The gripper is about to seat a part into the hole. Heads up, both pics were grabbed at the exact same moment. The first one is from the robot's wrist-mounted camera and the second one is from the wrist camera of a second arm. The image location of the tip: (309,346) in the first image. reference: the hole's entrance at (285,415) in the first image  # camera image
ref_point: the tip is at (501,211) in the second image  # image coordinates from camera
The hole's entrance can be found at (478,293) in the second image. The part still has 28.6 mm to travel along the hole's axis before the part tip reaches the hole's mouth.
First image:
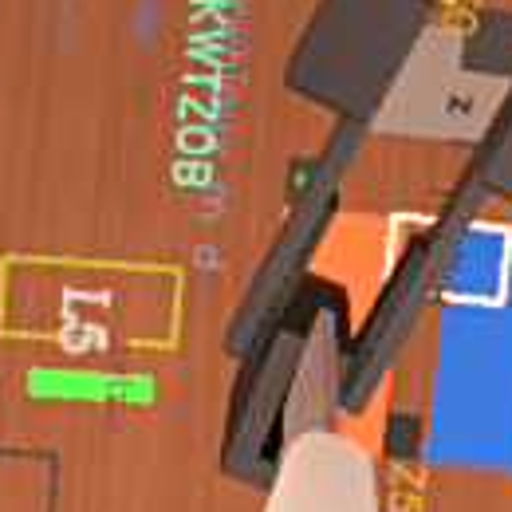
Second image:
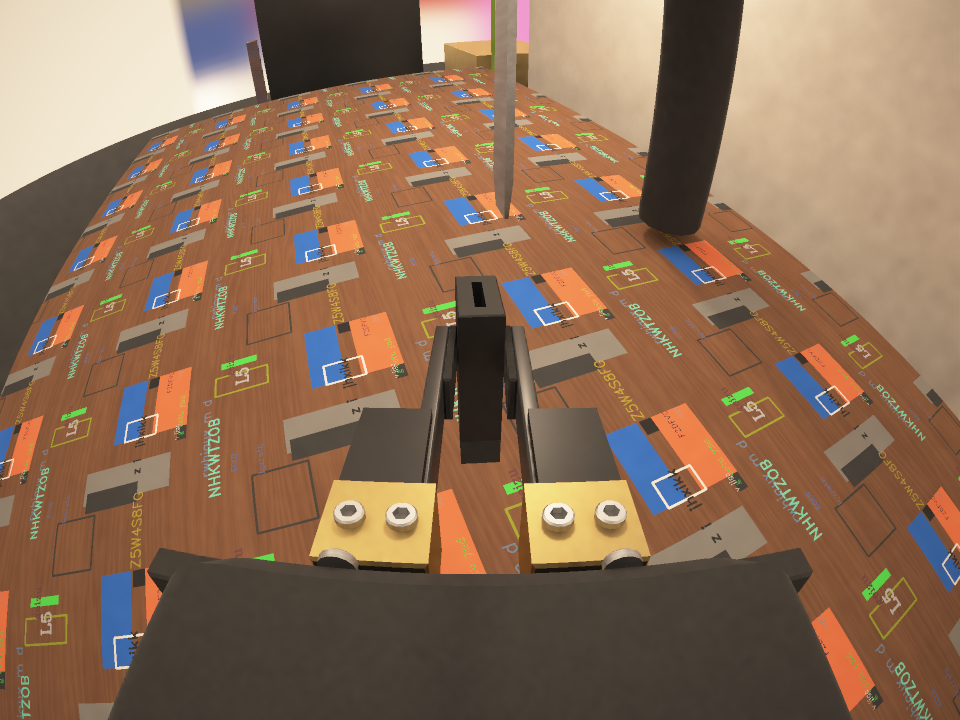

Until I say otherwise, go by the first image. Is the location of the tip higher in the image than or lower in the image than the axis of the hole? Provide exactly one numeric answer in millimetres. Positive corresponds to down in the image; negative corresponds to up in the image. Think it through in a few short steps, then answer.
Tip at (309,346), hole at (285,415)
Gap along the axis ≈ 28.6 mm
Pushed straight in, it lands at (309,301)
Its miss has a component of 113.7 px up in the image
Scale that way ≈ 6.3 px/mm
Offset = 113.7 / 6.3 = 18.0 mm
So: -18.0

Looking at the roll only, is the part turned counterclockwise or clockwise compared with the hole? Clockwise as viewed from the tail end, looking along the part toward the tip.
Counterclockwise
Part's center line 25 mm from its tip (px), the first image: (309,394)
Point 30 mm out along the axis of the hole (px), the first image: (282,474)
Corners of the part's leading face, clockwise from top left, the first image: (320,307), (326,309), (298,385), (292,383)
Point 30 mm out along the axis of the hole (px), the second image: (478,187)
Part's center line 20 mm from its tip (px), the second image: (503,120)
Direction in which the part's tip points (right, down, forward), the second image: [-0.01, 0.83, 0.56]
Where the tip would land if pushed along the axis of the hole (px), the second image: (498,325)

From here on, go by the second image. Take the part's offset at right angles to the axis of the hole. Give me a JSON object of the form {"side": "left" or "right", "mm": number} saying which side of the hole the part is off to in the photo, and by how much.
{"side": "right", "mm": 5.3}

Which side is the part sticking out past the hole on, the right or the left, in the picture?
right
